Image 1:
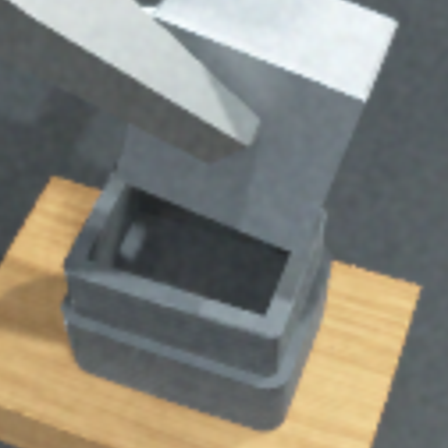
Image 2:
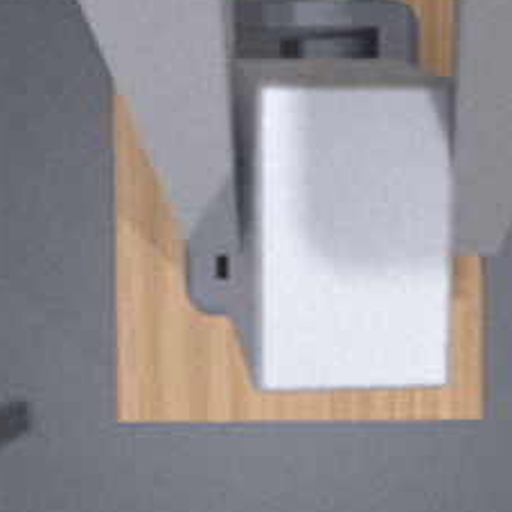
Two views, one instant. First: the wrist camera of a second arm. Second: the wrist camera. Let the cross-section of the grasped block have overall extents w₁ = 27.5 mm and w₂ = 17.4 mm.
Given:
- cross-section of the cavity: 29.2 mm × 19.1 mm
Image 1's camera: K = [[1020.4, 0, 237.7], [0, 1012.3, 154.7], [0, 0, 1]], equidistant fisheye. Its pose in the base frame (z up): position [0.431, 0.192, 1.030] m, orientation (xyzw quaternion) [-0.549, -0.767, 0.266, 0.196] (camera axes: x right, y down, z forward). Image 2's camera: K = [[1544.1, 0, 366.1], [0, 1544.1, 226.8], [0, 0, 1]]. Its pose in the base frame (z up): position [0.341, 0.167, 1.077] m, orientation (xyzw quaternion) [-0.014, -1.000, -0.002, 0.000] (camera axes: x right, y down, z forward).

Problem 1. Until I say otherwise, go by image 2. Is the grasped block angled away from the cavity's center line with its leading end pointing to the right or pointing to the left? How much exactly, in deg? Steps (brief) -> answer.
Leading end at (310, 189)
30 mm back along its center line: (354, 237)
If it were straight, that would be at (298, 182)
The difference has a component of 56.0 px to the right
At about 11.5 px/mm, that's 56.0 / 11.5 = 4.9 mm
Its rear end leans asin(4.9 / 30) = 9° that way, so its leading end points to the left
Answer: left, 9 deg

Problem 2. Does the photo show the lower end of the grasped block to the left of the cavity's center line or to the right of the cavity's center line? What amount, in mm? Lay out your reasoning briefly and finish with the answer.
Leading end at (310, 189), cavity at (297, 152)
Gap along the axis ≈ 14.4 mm
Pushed straight in, it lands at (315, 191)
Its miss has a component of 18.1 px to the right
Scale that way ≈ 8.66 px/mm
Offset = 18.1 / 8.66 = 2.1 mm
Answer: right, 2.1 mm

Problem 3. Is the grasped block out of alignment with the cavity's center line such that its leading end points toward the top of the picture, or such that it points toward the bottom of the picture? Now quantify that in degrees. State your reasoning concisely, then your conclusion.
Leading end at (310, 189)
30 mm back along its center line: (354, 237)
If it were straight, that would be at (298, 182)
The difference has a component of 55.4 px toward the bottom of the picture
At about 11.5 px/mm, that's 55.4 / 11.5 = 4.8 mm
Its rear end leans asin(4.8 / 30) = 9° that way, so its leading end points toward the top of the picture
Answer: up, 9 deg

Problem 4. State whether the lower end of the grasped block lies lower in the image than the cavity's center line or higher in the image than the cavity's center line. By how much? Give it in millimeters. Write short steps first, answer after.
Leading end at (310, 189), cavity at (297, 152)
Gap along the axis ≈ 14.4 mm
Pushed straight in, it lands at (315, 191)
Its miss has a component of 39.0 px toward the bottom of the picture
Scale that way ≈ 8.66 px/mm
Offset = 39.0 / 8.66 = 4.5 mm
Answer: lower, 4.5 mm

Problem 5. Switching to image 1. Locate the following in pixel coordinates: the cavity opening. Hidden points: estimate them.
(196, 238)

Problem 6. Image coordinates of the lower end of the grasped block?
(228, 180)

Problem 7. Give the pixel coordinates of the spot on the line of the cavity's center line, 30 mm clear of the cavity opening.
(190, 111)

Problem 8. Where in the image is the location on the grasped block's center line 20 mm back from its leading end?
(260, 78)

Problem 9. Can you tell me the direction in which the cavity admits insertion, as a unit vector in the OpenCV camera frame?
[-0.01, 0.62, 0.78]

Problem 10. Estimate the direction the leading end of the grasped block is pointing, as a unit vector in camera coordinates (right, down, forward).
[-0.21, 0.68, 0.70]

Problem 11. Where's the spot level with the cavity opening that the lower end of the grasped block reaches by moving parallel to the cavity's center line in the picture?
(228, 236)

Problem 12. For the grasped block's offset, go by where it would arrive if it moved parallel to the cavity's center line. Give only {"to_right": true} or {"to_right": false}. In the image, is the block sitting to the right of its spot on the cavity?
{"to_right": true}

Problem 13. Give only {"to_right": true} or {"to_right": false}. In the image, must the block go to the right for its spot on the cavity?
{"to_right": false}
